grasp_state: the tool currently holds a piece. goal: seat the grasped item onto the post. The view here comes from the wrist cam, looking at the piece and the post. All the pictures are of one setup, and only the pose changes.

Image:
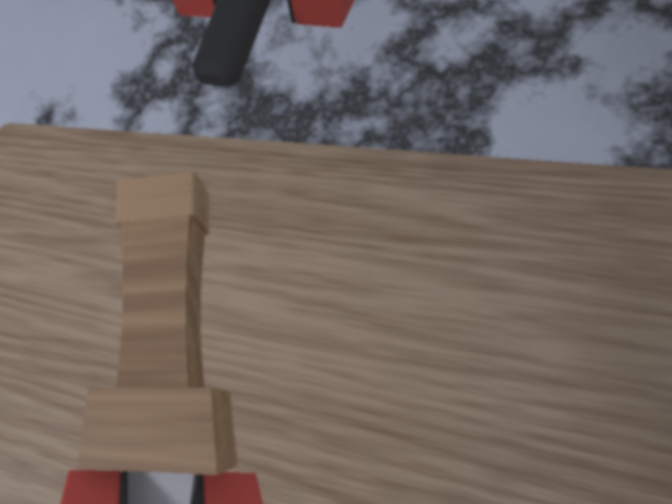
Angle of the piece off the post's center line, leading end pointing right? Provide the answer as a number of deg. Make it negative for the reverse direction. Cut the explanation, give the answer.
-19.4
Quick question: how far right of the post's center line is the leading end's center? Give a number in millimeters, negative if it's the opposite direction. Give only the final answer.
-1.3
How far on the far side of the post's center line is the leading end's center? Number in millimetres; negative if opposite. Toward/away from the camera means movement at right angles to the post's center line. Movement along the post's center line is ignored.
3.8
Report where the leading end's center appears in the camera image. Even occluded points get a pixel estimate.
(164, 186)
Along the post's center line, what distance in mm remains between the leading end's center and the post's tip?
22.2 mm

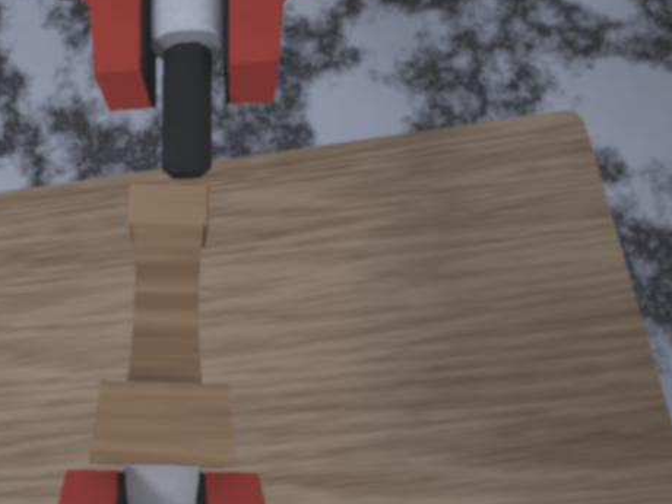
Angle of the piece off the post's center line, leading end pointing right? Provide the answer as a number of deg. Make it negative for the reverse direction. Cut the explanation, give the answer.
0.6
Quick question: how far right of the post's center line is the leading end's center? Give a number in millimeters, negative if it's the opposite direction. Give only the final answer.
-3.5
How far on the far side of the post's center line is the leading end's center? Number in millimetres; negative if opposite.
3.5
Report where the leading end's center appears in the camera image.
(169, 198)
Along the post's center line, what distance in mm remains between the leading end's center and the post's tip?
3.5 mm

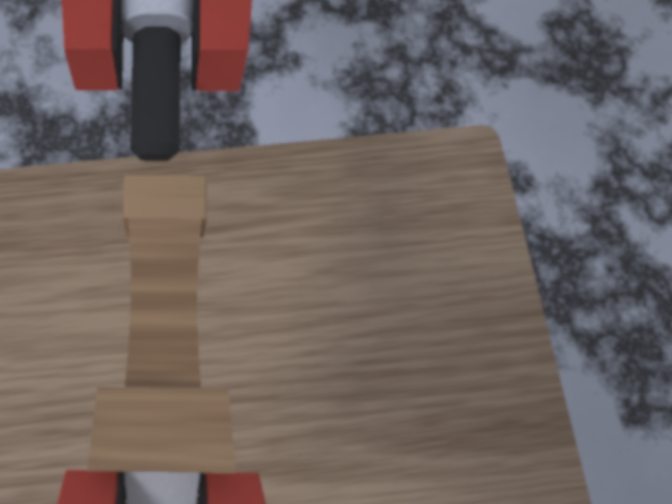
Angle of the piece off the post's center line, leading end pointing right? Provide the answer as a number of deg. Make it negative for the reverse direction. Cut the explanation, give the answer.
0.0
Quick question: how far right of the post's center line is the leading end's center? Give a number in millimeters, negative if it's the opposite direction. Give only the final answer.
2.3
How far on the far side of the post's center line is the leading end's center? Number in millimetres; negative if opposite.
-2.8
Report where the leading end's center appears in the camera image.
(165, 186)
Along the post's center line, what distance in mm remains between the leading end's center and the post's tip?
7.4 mm

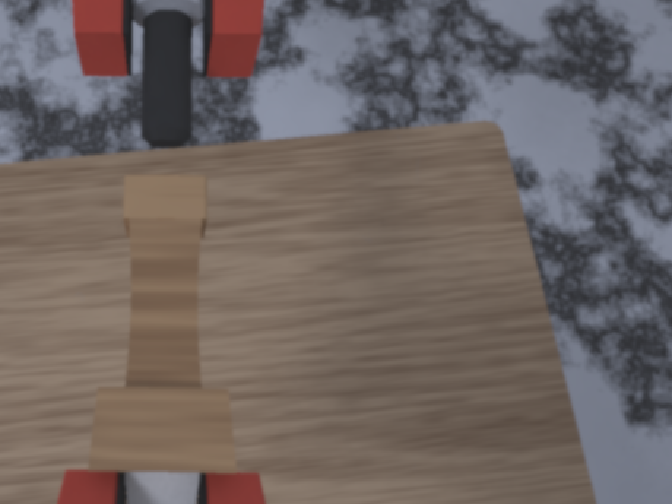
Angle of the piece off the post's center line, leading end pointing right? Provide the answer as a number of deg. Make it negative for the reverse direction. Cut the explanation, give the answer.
0.0
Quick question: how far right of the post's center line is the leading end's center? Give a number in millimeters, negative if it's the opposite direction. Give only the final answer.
0.0
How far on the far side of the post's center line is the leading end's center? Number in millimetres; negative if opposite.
0.0
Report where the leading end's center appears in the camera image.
(165, 186)
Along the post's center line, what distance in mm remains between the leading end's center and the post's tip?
9.1 mm

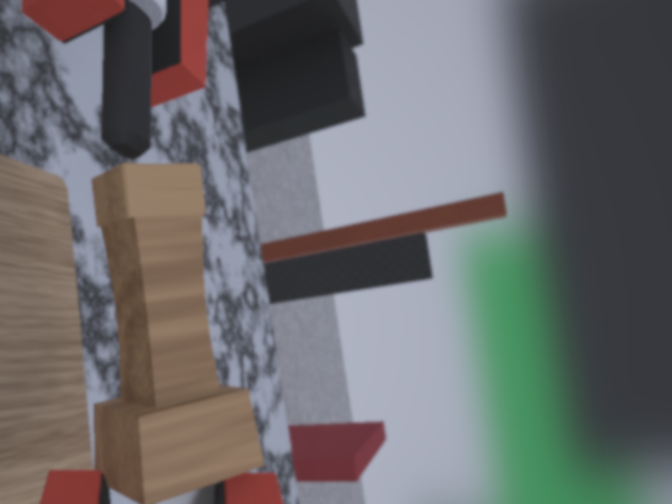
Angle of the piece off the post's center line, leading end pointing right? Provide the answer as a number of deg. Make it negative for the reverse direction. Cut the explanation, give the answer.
-7.2
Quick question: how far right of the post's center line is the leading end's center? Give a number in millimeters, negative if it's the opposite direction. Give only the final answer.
3.4
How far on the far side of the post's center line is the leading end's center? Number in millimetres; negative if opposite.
-2.6
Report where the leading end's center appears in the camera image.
(145, 171)
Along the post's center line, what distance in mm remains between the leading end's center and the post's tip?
5.0 mm
